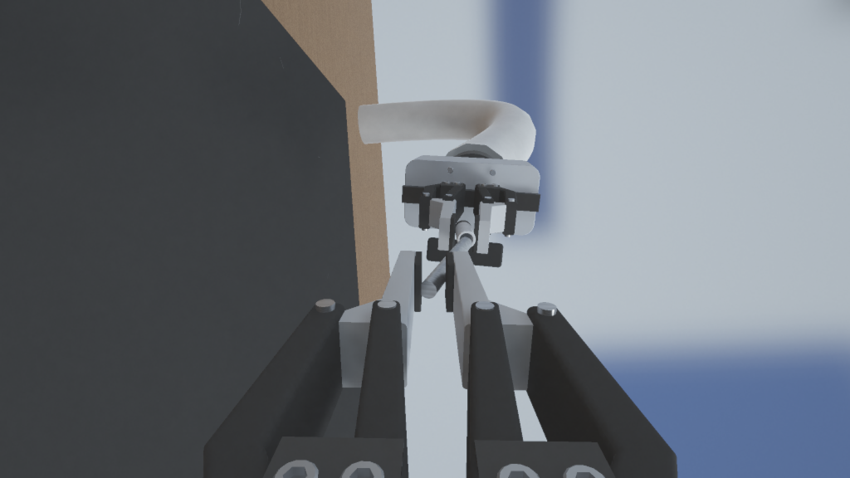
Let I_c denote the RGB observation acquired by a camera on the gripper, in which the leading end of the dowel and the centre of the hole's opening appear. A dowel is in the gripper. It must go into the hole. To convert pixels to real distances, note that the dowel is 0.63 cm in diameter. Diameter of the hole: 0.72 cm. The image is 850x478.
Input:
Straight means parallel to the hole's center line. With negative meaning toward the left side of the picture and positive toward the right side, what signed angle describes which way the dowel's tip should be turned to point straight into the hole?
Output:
-15°

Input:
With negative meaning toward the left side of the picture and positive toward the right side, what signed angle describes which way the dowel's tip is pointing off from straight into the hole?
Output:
+15°

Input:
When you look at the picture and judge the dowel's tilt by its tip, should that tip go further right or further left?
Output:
The tip should go further left.

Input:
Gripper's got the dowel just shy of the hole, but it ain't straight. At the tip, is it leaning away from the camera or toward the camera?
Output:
Away

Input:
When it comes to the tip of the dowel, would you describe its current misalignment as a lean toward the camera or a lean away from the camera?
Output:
Away

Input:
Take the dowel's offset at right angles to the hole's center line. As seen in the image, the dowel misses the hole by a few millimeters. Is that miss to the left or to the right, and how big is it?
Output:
To the left, 0.8 mm

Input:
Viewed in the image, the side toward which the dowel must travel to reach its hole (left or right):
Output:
Right

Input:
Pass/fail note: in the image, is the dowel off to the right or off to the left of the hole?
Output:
Off to the left

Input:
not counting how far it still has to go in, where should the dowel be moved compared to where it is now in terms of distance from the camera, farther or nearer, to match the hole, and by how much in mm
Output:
farther, 1.2 mm

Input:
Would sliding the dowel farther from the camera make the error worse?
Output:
No
